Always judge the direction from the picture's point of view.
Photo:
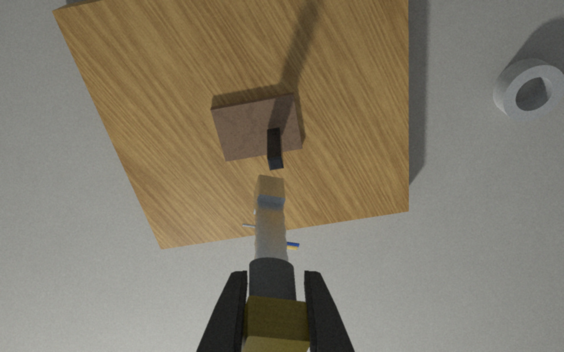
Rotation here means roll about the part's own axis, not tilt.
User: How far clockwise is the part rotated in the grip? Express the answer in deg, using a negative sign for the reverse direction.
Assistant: 14
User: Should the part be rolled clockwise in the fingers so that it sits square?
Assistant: no
